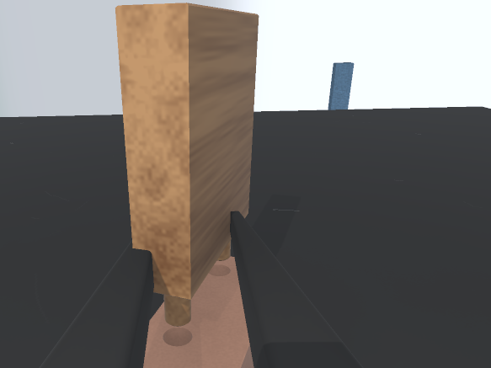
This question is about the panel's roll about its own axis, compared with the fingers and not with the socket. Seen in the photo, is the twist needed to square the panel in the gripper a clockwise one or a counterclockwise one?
It's a counterclockwise twist.
